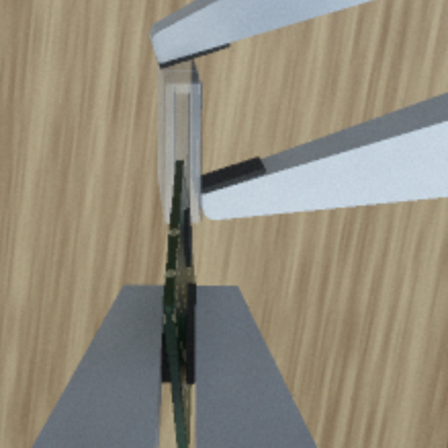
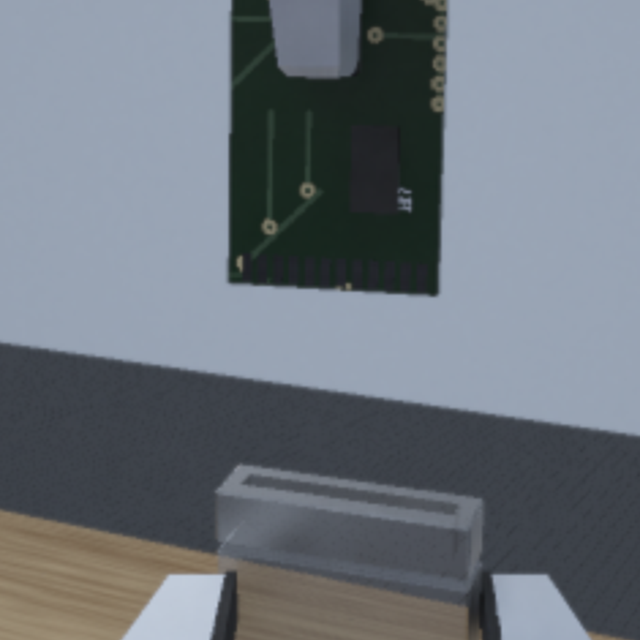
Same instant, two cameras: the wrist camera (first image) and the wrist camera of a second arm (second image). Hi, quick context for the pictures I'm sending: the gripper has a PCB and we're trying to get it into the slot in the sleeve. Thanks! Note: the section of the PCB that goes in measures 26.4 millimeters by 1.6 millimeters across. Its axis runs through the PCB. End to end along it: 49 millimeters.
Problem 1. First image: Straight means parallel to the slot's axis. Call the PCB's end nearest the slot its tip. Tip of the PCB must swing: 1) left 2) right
1
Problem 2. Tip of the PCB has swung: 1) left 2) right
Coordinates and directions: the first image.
2
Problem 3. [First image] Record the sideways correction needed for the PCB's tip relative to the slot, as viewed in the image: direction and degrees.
Left, 7°
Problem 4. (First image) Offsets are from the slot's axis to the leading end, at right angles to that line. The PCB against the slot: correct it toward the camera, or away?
toward the camera
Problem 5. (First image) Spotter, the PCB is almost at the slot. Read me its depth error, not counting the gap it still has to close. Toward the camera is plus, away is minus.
-2 mm
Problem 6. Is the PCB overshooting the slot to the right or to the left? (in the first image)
left
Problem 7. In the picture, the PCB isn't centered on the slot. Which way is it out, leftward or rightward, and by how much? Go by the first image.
Leftward, 2 mm
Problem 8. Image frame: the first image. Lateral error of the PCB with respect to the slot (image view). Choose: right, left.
Left
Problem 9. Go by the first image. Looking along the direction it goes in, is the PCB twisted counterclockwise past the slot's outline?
Yes.
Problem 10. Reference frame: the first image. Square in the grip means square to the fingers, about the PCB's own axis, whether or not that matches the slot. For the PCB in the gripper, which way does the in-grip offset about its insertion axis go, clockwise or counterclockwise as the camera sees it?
counterclockwise
